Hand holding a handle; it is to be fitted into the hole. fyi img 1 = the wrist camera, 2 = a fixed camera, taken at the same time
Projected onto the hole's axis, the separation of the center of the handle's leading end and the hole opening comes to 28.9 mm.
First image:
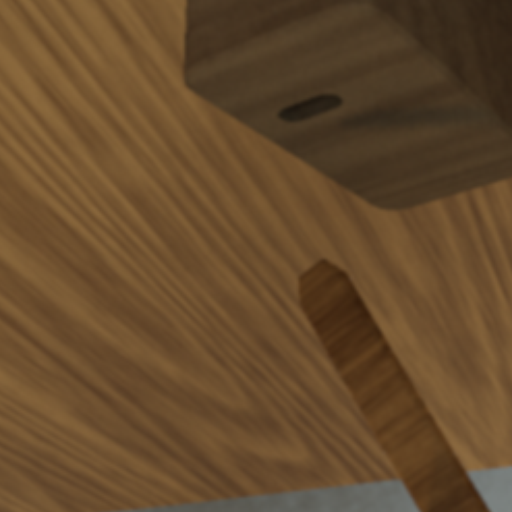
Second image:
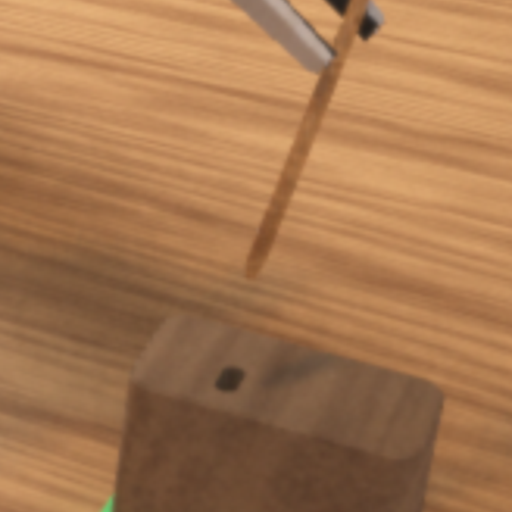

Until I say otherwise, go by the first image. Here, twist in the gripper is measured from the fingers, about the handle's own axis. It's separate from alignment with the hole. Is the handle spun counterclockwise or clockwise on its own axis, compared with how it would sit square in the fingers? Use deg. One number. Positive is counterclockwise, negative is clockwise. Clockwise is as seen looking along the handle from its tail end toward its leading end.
19
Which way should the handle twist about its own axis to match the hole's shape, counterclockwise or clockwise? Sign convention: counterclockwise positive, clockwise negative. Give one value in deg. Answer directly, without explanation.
4
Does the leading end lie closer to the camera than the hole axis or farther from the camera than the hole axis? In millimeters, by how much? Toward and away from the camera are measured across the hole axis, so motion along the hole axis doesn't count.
farther, 2 mm
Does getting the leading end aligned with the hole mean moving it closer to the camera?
yes
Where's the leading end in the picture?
(311, 269)
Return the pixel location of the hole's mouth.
(310, 108)
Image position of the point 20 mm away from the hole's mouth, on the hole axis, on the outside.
(314, 214)
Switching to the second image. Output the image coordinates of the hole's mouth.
(230, 379)
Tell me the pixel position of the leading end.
(249, 277)
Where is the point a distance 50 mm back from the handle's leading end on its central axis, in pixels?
(329, 76)
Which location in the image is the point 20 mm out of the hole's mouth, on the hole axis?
(241, 306)
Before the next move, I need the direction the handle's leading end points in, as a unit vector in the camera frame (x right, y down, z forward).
[-0.36, 0.93, 0.11]
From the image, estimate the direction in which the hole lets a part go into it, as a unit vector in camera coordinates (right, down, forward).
[-0.10, 0.89, 0.45]
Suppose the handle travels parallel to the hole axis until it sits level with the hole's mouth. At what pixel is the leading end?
(232, 383)
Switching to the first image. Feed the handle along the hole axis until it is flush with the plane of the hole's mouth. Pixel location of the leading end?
(305, 113)
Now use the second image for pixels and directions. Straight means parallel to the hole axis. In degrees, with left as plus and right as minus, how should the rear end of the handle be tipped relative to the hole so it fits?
+13°
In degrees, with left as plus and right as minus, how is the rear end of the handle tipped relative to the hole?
-13°
